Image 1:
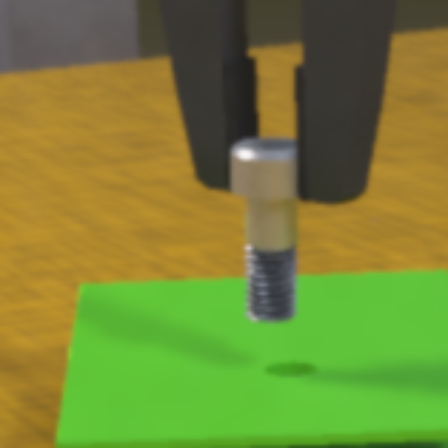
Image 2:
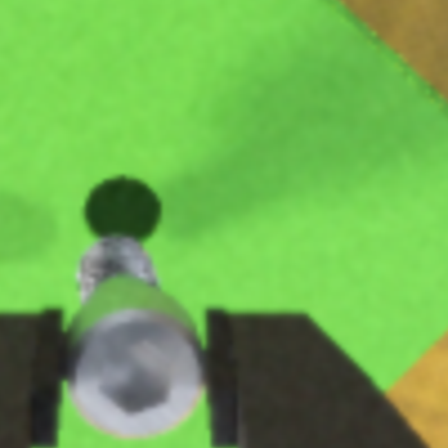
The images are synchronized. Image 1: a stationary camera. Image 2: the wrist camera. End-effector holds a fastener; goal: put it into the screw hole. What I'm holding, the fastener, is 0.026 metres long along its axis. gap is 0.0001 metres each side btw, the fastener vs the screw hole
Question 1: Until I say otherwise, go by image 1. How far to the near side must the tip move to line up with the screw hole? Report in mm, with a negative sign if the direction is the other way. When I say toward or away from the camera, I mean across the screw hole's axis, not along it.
-1.6
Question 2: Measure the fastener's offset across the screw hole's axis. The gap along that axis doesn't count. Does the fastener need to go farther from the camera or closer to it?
Farther from the camera, by 1.6 mm.
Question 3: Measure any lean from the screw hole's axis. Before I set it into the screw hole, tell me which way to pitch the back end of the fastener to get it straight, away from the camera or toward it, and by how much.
Away from the camera by 3°
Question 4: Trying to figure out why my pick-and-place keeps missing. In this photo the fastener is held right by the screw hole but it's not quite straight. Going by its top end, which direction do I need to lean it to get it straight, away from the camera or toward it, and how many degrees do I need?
Away from the camera, 3°
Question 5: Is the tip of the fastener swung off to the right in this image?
No.
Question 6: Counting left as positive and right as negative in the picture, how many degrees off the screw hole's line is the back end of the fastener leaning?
-2°
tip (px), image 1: (270, 316)
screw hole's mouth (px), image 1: (291, 369)
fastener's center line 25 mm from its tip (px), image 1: (272, 153)
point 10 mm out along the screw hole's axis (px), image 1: (289, 305)
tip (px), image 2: (115, 271)
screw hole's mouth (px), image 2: (122, 213)
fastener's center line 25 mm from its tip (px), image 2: (136, 372)
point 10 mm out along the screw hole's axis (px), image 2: (124, 244)
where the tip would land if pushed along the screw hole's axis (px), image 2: (114, 242)
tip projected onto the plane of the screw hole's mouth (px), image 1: (272, 372)
